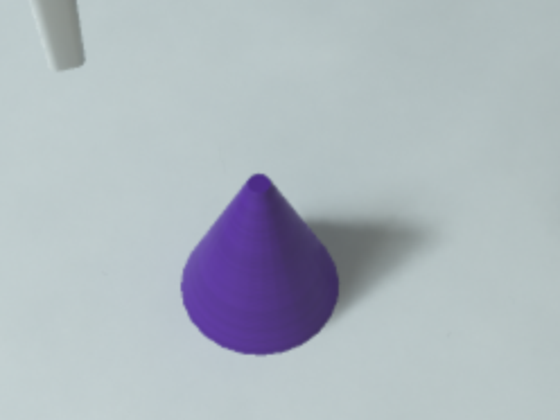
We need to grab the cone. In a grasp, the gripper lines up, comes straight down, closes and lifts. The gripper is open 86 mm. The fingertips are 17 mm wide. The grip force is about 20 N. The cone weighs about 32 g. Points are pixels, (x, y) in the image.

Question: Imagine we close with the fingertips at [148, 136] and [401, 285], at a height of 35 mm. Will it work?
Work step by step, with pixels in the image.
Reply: Way in: clear.
The fingers overlap it by 20 mm from their tips.
Width at the pads: 20 mm
Once gripped, the pads press on it about 20° from head-on.
Weight: about 32 g
Center of mass: [259, 257], 3 mm horizontally from the middle of where it's gripped
The pads can hold that.
Answer: Yes
